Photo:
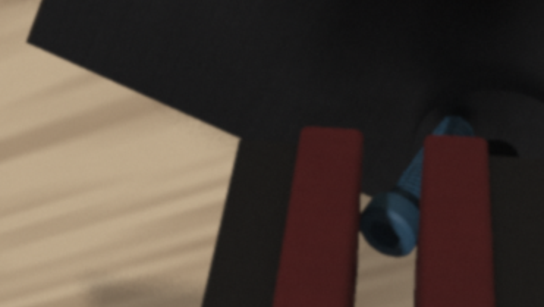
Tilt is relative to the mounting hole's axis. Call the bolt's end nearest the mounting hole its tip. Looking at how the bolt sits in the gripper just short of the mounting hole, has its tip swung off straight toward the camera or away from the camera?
Its tip has swung 2° toward the camera.
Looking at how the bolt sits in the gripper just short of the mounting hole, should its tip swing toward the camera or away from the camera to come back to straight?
Its tip should swing 2° away from the camera.
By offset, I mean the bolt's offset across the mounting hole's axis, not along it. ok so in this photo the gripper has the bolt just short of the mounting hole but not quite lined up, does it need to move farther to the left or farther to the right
farther to the right
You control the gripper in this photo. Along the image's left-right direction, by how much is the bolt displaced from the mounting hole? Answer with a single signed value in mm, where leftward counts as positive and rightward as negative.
+4 mm
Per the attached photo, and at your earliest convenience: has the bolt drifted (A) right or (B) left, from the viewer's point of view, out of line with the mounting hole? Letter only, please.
B
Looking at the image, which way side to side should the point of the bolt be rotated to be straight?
Left
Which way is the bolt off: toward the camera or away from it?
Toward the camera, 4 mm.
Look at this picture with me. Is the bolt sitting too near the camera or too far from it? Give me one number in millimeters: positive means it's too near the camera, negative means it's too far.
+4 mm
